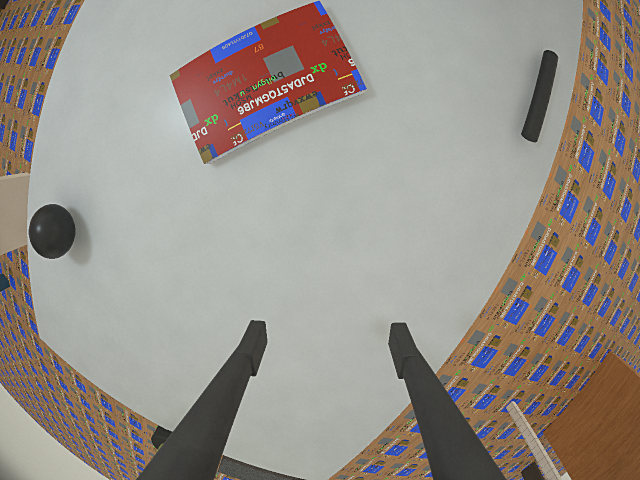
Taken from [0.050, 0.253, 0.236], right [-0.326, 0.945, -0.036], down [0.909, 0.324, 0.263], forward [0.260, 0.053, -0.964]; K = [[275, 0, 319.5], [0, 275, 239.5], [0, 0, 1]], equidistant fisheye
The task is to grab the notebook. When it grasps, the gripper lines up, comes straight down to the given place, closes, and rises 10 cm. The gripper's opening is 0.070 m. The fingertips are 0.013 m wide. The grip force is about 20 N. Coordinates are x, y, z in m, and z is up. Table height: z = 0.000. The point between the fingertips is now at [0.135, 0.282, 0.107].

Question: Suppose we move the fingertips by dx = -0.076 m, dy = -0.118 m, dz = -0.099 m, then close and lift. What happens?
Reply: It slips out as the fingers close.

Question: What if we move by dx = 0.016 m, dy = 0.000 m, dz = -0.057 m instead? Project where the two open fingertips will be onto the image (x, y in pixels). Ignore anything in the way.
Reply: [277, 306] and [367, 308]

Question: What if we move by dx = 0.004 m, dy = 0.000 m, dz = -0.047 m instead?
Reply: [278, 300] and [375, 301]

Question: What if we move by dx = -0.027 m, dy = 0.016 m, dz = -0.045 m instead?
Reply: [312, 271] and [412, 272]

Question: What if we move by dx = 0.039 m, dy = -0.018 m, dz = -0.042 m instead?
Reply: [243, 332] and [334, 337]

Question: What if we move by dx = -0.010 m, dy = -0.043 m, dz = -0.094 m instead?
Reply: [246, 245] and [326, 247]

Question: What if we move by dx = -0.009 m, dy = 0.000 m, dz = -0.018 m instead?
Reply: [276, 304] and [390, 305]

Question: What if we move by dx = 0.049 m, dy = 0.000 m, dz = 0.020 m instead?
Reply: [243, 406] and [358, 412]

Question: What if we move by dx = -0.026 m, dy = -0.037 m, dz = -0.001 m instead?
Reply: [215, 272] and [345, 275]
